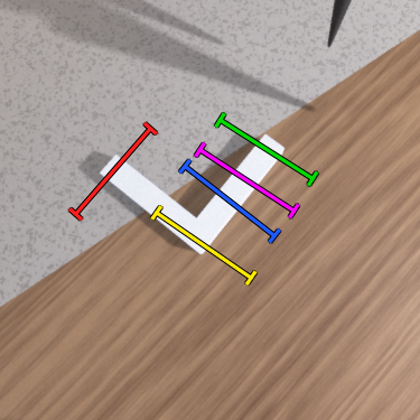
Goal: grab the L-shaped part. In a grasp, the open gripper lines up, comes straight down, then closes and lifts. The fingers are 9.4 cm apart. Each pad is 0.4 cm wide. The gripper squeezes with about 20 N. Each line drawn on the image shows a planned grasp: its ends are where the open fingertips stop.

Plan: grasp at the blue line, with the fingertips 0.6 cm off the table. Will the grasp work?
Yes
